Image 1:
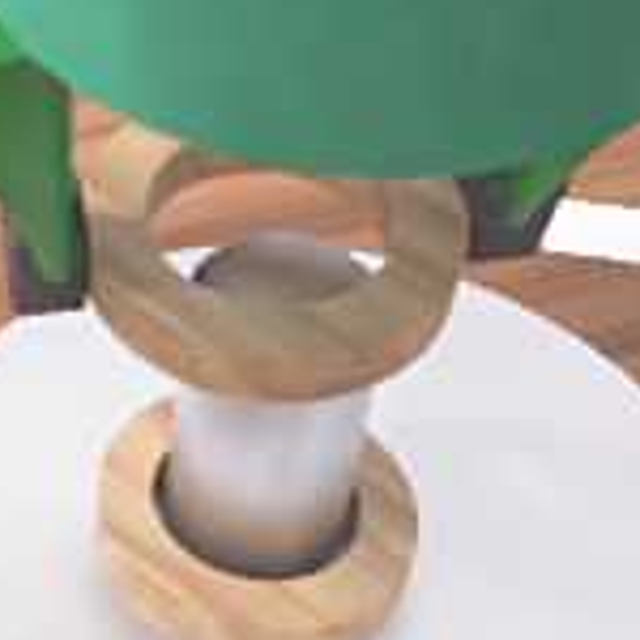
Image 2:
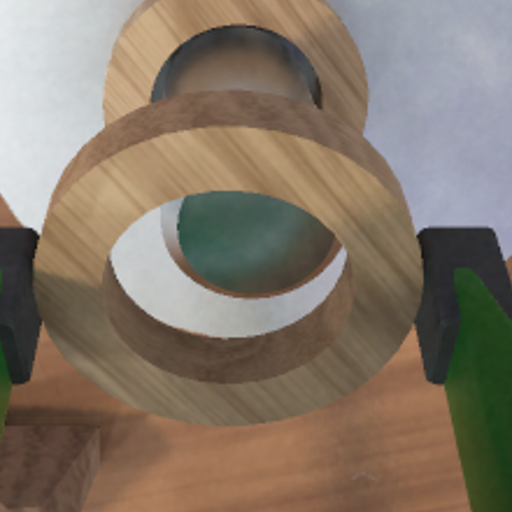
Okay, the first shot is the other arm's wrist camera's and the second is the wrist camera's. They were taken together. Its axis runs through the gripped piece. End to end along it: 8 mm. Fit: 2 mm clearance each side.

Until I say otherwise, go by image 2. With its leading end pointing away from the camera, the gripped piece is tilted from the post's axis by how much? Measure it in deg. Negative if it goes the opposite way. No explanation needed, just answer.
-7
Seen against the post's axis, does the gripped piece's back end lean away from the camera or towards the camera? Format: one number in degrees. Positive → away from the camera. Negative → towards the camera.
7
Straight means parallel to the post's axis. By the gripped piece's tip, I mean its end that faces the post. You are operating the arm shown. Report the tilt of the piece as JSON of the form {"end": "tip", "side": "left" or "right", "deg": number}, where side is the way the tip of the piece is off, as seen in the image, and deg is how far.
{"end": "tip", "side": "right", "deg": 4}
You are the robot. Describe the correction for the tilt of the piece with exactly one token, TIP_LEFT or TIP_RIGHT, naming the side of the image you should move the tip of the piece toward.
TIP_LEFT
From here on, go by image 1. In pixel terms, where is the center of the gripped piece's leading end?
(263, 256)
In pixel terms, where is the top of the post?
(290, 285)
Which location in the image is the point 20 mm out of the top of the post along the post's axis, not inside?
(313, 148)
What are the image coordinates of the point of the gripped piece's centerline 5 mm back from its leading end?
(266, 226)
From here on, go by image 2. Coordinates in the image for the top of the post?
(257, 227)
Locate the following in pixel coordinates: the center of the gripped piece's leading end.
(228, 251)
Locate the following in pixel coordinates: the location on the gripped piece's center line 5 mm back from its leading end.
(228, 279)
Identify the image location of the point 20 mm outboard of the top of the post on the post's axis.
(274, 324)
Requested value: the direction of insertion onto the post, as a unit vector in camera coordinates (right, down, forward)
[-0.06, -0.47, 0.88]
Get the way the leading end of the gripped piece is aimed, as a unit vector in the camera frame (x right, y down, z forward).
[0.00, -0.58, 0.81]
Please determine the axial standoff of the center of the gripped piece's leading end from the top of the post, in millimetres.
5
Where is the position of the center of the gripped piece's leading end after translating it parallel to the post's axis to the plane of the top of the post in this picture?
(225, 229)
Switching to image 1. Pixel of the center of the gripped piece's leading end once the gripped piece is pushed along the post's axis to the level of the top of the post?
(258, 289)
